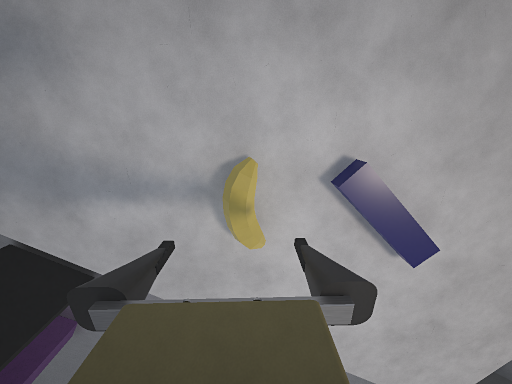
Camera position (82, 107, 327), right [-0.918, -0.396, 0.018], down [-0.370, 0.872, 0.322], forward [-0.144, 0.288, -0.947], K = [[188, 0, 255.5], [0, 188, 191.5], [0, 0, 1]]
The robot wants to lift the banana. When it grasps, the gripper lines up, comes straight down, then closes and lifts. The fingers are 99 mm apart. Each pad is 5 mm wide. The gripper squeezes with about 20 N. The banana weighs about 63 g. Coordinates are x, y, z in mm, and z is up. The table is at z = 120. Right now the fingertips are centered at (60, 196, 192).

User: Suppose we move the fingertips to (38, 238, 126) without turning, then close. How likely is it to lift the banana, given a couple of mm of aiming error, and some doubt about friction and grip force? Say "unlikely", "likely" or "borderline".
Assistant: borderline

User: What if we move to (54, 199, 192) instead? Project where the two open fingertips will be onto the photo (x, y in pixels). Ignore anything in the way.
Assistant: (180, 249) and (298, 247)

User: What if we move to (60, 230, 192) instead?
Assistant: (164, 274) and (276, 272)

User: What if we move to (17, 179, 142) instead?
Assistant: (235, 218) and (326, 216)
